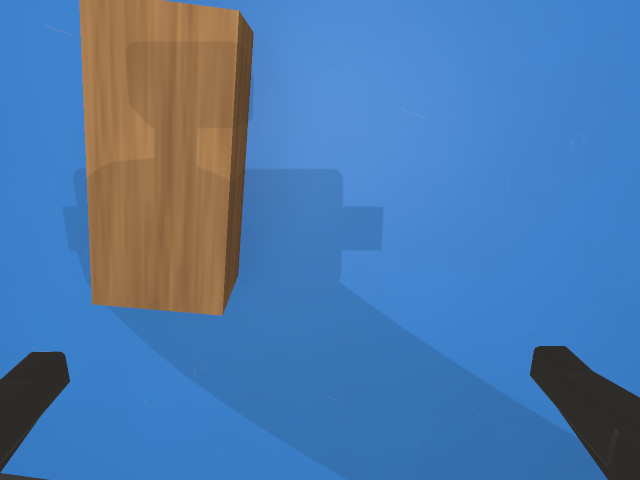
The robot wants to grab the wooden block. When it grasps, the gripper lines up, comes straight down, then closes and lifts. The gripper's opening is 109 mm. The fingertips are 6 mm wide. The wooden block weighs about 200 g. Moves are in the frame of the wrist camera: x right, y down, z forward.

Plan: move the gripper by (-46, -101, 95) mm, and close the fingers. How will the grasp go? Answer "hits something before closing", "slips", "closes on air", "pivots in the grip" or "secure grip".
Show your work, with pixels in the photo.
Open fingertips: (90, 81) and (330, 84)
Their height above the table: 11 mm
Way in: clear.
The fingers overlap it by 37 mm from their tips.
Width at the pads: 58 mm
Once gripped, the pads press on it about 10° from head-on.
Weight: about 200 g
Center of mass: (175, 163), 35 mm horizontally from the middle of where it's gripped
The pads can hold that.
Answer: secure grip
